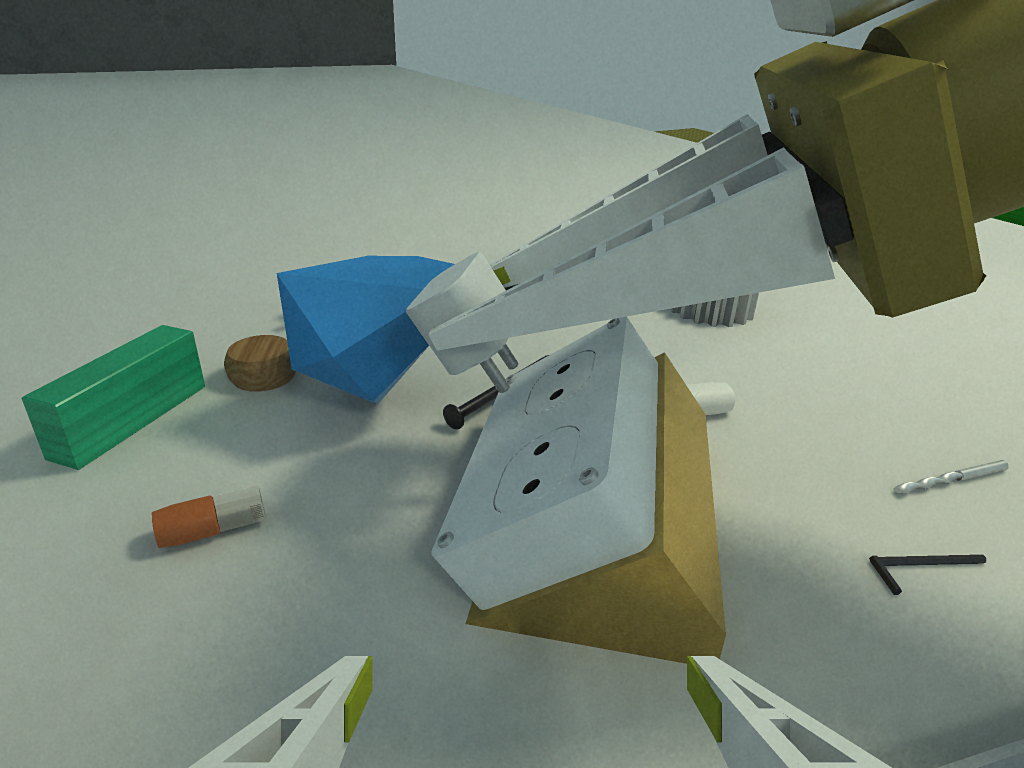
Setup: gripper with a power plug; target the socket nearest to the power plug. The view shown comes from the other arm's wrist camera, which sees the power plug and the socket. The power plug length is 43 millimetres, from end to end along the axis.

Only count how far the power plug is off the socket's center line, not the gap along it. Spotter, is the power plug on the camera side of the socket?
No
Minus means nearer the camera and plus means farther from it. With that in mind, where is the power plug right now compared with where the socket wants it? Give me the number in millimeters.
+5.8 mm
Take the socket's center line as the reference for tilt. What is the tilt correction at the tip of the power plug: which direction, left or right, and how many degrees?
Right, 3°
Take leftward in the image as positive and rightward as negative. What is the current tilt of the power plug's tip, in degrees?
3°
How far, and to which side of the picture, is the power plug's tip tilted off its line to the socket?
3° to the left
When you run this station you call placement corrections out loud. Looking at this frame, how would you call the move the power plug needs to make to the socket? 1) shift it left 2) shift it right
2
